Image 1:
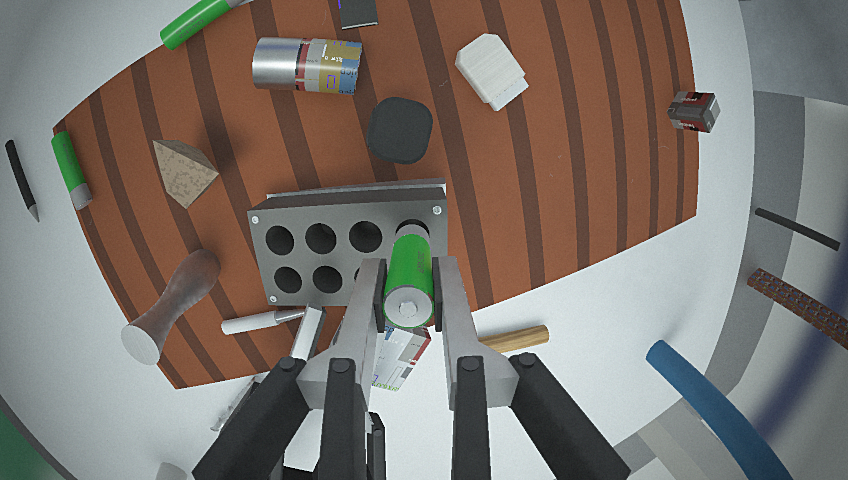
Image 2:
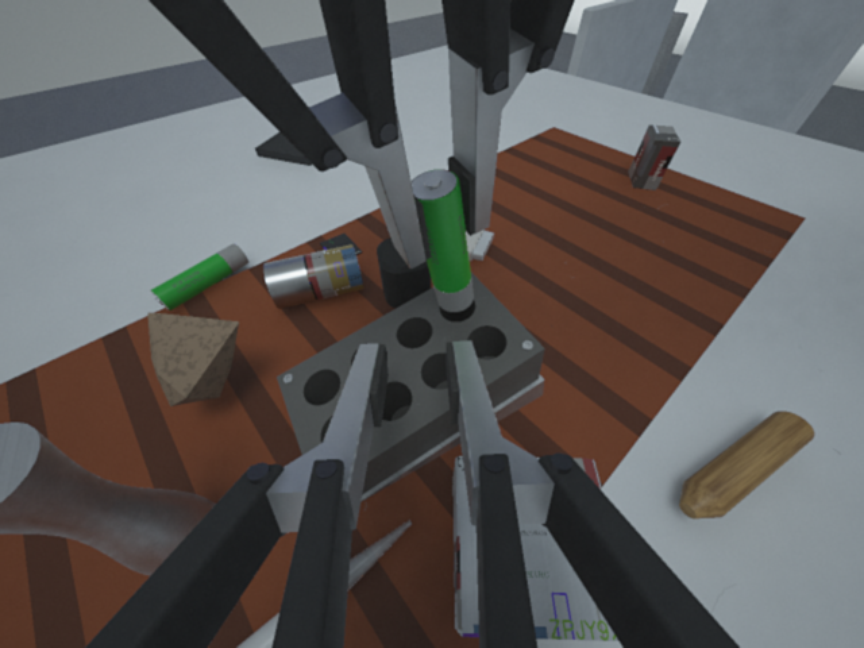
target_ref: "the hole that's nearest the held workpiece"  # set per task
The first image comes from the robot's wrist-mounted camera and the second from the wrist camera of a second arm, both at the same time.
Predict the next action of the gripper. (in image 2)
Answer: It's lined up and straight, so guide it straight in.
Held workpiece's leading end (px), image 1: x=412, y=240
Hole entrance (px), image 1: x=412, y=235
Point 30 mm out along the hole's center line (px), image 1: x=411, y=257
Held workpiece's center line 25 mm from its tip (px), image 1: x=410, y=260
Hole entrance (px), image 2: x=457, y=307
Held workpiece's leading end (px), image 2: x=455, y=297
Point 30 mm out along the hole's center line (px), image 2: x=450, y=268
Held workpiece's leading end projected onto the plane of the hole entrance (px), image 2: x=457, y=307
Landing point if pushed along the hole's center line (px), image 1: x=412, y=235
